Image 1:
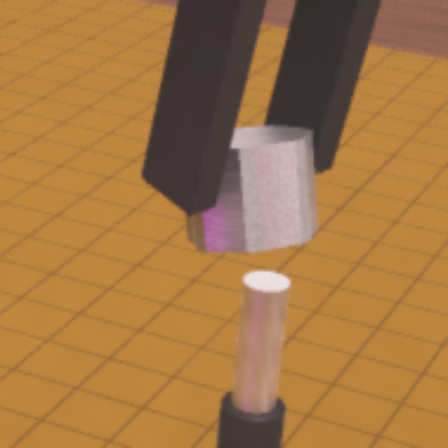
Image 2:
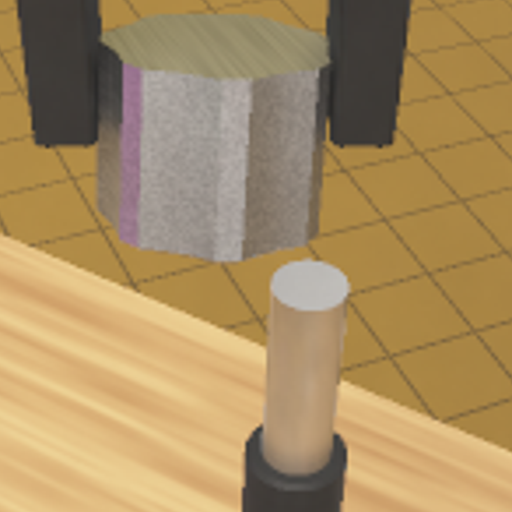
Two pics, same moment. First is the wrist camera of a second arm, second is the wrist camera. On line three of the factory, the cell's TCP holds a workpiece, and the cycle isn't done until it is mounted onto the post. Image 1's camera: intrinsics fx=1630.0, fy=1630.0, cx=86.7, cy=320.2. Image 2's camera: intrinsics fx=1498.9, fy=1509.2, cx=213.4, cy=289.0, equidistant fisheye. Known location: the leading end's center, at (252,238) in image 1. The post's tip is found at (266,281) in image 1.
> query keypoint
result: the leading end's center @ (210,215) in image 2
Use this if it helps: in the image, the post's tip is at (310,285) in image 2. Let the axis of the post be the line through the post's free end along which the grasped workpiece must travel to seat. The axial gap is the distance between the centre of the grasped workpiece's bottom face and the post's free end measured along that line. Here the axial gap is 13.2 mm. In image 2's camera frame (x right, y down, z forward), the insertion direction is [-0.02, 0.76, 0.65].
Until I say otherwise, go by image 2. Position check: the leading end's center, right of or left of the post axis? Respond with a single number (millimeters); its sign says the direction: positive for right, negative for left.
-10
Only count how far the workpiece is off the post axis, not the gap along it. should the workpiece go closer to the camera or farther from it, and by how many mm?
farther from the camera, 6 mm
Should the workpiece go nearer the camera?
No
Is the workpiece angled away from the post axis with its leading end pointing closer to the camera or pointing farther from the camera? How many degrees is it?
Closer, 15°
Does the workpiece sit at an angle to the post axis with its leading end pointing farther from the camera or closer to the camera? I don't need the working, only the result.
Closer
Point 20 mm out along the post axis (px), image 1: (278,177)
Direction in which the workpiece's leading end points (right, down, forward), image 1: [0.10, 0.96, 0.26]
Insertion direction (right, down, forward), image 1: [-0.05, 0.89, 0.46]
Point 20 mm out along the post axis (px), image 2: (322,128)
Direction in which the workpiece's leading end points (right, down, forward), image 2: [-0.04, 0.90, 0.43]
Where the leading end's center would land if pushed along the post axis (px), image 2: (208,318)
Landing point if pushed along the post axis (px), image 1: (245,308)
